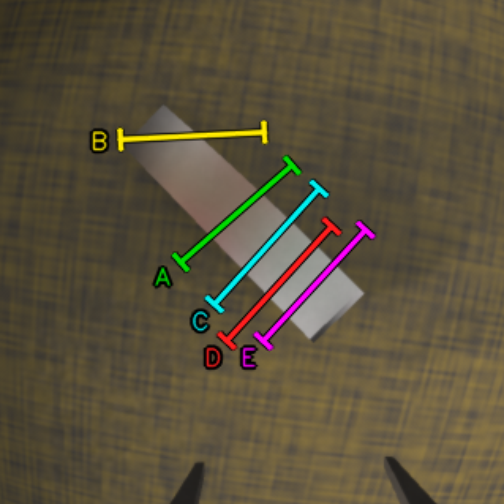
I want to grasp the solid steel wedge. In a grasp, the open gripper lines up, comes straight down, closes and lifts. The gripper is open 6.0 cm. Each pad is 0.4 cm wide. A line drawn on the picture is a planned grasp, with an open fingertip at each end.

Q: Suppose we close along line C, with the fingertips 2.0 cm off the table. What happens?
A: It's held firmly, and lifts cleanly.
